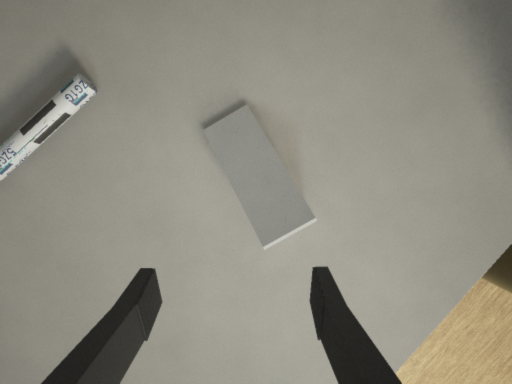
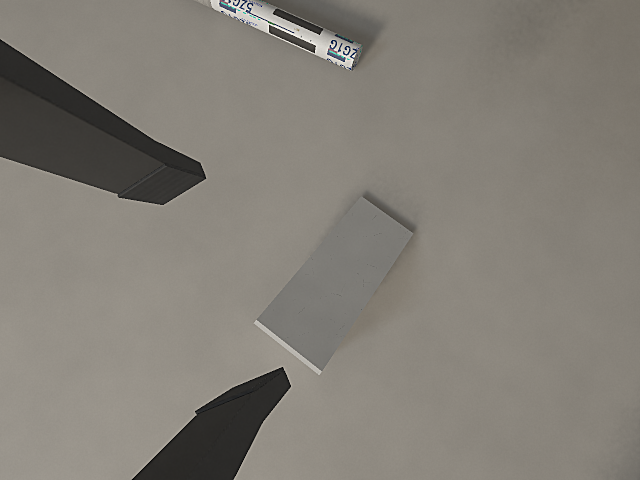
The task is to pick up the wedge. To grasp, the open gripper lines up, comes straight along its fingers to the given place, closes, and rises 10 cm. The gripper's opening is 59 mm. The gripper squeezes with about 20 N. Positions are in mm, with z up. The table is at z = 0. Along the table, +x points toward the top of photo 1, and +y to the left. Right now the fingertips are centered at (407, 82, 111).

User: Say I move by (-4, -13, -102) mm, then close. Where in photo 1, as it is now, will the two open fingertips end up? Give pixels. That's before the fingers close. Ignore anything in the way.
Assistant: (225, 233) and (303, 232)

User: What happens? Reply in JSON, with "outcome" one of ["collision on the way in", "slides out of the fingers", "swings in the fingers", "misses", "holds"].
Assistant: {"outcome": "slides out of the fingers"}
